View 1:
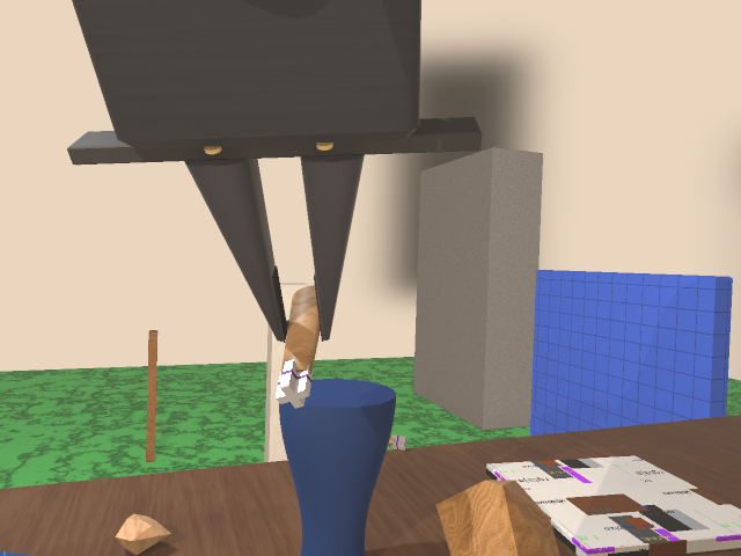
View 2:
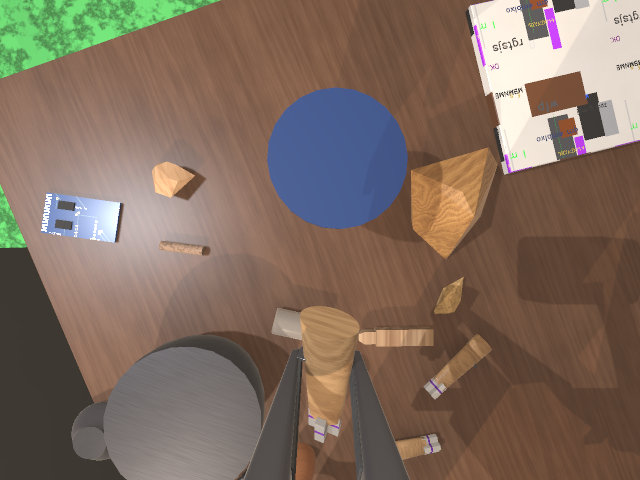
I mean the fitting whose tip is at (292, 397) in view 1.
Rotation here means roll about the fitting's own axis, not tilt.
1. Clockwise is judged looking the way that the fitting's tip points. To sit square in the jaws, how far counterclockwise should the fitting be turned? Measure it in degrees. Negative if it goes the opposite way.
20.3
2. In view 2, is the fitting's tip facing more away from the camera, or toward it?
away
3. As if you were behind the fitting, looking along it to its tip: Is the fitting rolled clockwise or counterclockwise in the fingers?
clockwise
